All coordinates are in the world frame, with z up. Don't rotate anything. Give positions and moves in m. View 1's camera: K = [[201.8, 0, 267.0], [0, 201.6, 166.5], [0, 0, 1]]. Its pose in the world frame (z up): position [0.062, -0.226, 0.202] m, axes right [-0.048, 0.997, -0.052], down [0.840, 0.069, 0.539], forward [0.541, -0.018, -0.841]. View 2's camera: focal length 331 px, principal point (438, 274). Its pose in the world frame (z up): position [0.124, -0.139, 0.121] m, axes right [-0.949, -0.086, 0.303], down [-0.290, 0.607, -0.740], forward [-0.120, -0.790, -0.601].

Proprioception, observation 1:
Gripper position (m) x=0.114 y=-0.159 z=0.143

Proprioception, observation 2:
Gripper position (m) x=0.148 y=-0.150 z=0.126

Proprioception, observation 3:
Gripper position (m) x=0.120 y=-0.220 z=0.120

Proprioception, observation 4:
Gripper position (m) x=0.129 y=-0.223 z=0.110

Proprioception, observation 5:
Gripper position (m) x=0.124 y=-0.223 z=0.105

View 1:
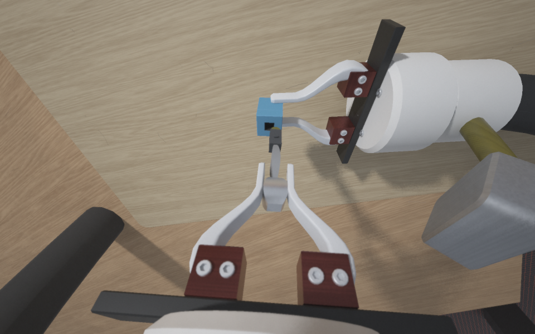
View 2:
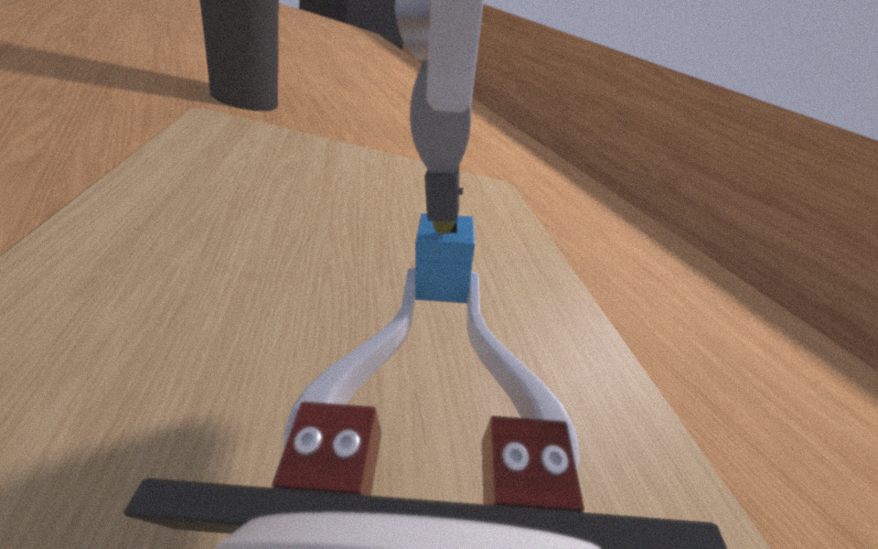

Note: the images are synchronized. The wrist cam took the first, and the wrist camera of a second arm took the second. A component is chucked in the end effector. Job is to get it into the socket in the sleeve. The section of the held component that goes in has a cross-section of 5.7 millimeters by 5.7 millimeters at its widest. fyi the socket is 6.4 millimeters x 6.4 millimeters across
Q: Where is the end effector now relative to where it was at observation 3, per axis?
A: x=0.004 y=-0.003 z=-0.015
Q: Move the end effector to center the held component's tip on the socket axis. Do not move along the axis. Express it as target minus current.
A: x=0.000 y=-0.004 z=0.000
